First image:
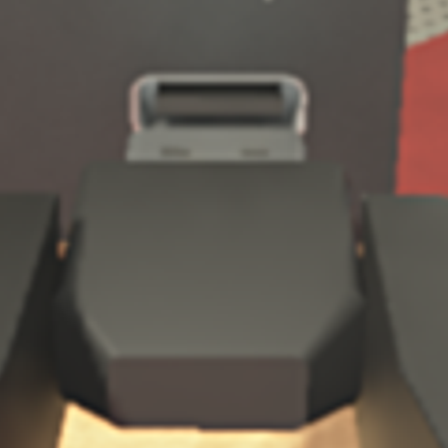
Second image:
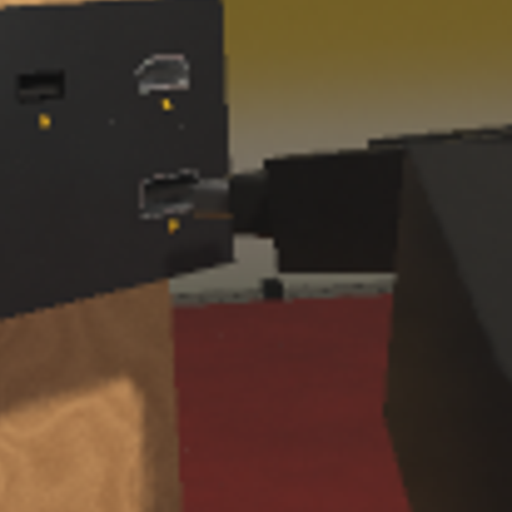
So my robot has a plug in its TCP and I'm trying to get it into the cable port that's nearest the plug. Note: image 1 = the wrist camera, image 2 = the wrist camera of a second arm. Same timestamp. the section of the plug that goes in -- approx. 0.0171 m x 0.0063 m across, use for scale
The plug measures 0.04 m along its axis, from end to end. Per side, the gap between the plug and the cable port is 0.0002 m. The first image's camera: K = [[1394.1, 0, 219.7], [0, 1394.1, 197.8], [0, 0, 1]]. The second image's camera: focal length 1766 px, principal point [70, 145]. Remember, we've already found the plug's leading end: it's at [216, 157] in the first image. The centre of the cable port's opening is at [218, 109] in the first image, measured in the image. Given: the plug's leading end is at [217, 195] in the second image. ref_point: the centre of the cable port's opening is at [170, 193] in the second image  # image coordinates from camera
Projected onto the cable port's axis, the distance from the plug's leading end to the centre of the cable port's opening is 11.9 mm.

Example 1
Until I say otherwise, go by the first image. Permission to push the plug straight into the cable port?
Yes. It's lined up and straight, so slide it straight in.
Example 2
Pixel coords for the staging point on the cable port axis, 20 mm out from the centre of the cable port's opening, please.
[215, 196]
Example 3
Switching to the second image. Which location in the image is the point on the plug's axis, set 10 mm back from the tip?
[260, 197]
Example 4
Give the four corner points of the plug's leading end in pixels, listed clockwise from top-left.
[188, 184], [244, 173], [245, 206], [190, 217]
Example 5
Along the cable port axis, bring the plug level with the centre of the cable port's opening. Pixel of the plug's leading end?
[169, 193]
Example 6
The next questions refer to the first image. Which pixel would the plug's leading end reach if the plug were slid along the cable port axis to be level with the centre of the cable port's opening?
[217, 107]
